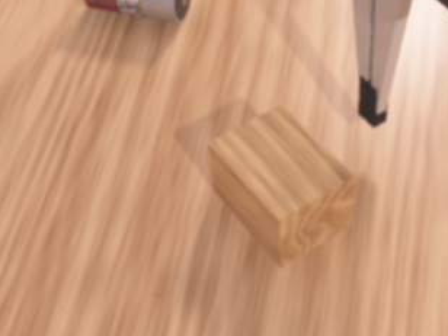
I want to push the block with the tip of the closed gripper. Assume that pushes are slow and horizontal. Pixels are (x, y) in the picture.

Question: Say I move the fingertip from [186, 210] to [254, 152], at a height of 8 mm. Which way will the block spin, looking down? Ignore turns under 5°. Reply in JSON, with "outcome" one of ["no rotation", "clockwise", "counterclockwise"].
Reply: {"outcome": "clockwise"}
